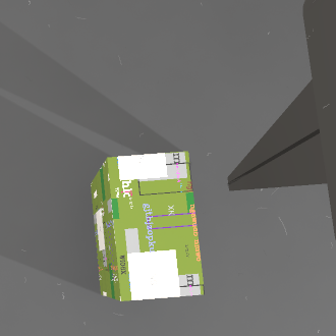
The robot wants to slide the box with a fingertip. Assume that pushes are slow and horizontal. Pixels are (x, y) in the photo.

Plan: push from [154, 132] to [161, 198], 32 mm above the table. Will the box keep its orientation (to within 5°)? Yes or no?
No
